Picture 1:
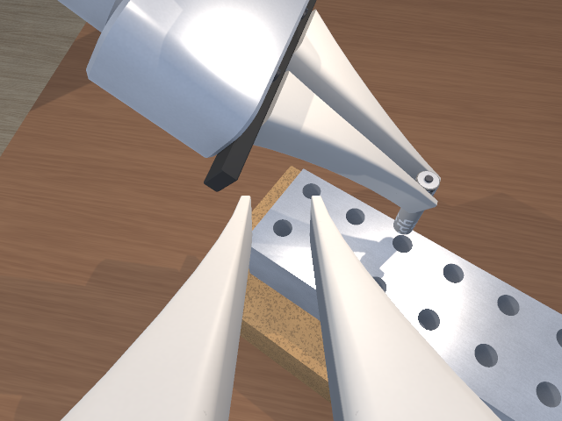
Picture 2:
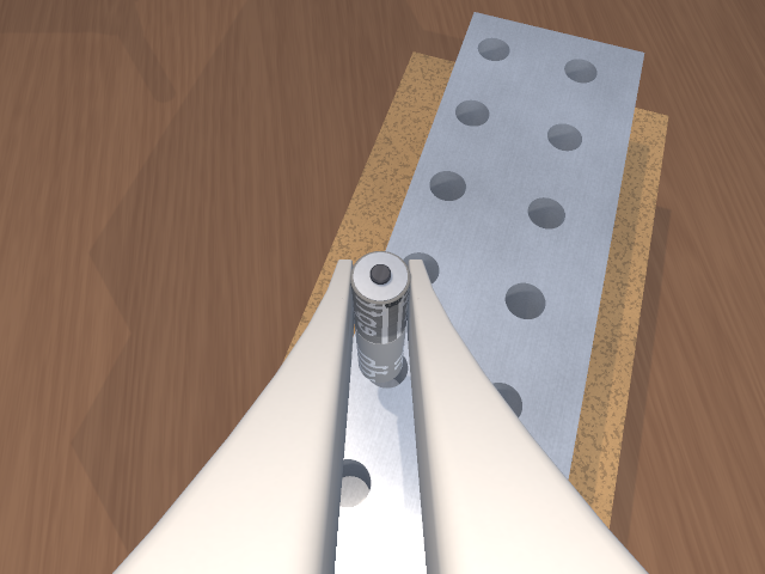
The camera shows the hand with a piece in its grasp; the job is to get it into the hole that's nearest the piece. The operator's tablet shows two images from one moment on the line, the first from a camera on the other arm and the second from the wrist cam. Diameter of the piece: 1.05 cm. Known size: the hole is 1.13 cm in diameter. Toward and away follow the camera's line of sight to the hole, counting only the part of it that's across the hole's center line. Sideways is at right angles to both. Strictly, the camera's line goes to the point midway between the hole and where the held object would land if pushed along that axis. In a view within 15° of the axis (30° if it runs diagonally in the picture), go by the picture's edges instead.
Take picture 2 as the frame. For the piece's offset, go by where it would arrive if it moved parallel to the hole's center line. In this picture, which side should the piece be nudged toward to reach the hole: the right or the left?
It should be nudged toward the right.
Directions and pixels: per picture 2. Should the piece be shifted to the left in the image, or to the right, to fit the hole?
It should be shifted to the right.
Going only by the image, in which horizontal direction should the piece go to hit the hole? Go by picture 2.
Rightward
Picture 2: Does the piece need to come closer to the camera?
No.
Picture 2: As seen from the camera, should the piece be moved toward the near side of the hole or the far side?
far
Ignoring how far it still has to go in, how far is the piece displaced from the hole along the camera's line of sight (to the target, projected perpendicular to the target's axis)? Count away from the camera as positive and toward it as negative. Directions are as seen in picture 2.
-4.2 mm
